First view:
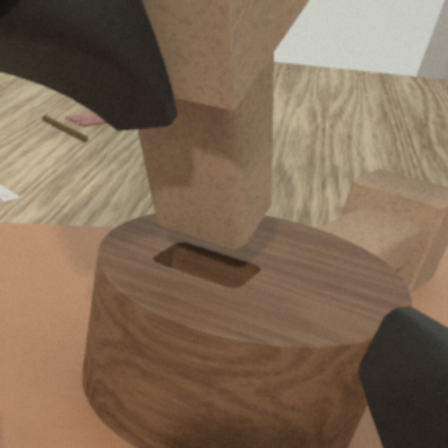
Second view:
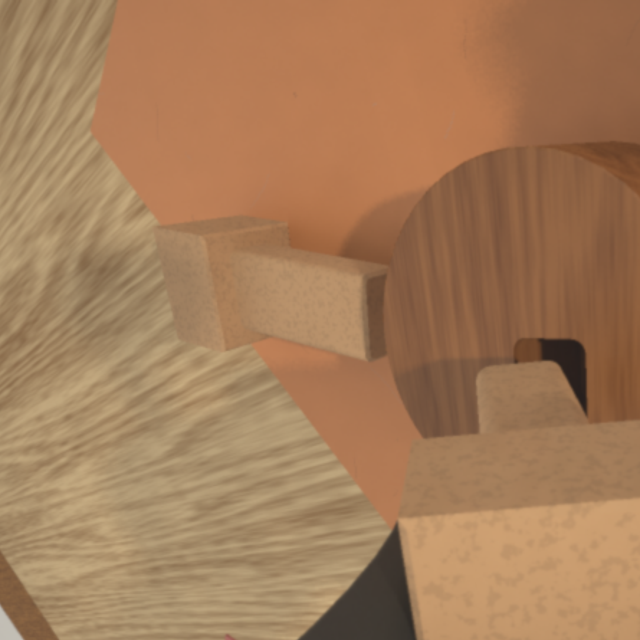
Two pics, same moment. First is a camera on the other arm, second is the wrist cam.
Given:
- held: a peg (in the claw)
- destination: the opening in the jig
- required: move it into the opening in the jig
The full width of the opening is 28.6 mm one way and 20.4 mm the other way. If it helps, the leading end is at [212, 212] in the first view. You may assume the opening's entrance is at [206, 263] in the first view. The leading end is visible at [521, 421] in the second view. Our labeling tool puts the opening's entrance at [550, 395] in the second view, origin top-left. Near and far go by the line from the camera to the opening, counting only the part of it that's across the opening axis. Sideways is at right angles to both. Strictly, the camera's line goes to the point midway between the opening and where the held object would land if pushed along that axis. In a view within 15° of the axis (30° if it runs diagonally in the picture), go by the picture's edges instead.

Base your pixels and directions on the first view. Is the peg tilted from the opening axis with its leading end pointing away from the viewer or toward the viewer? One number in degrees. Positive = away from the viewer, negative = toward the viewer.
32
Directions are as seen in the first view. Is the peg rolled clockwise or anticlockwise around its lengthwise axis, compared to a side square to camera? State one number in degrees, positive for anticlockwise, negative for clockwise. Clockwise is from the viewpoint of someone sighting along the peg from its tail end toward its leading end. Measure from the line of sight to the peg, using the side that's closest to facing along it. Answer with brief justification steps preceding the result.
Across its leading end, its midline runs from [173, 200] to [254, 225]
Square to the camera, that would run from [167, 220] to [260, 204]
So it's rolled about 33° clockwise
Answer: -33
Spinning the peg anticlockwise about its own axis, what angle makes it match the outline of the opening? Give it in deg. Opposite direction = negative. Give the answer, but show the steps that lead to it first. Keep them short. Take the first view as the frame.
Across its leading end, its midline runs from [173, 200] to [254, 225]
Matched to the opening, that would run from [172, 201] to [255, 225]
So it's rolled about 1° clockwise
Answer: 1
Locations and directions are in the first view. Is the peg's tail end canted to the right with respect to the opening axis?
no
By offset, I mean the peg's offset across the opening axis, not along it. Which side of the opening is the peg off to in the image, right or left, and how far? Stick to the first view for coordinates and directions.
Left, 1.6 mm
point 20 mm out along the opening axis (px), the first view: [221, 199]
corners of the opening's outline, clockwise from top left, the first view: [148, 260], [179, 240], [264, 267], [236, 290]
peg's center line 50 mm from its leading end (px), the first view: [198, 72]
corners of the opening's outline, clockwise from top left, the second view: [512, 337], [585, 339], [588, 451], [520, 443]
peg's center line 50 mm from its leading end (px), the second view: [544, 512]
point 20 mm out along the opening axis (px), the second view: [511, 420]
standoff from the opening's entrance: 15.6 mm
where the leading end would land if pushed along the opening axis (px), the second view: [550, 401]
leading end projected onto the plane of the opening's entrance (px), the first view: [201, 262]
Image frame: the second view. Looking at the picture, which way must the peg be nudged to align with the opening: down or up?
Up
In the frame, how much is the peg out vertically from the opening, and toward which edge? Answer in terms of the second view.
1.4 mm, toward the bottom edge
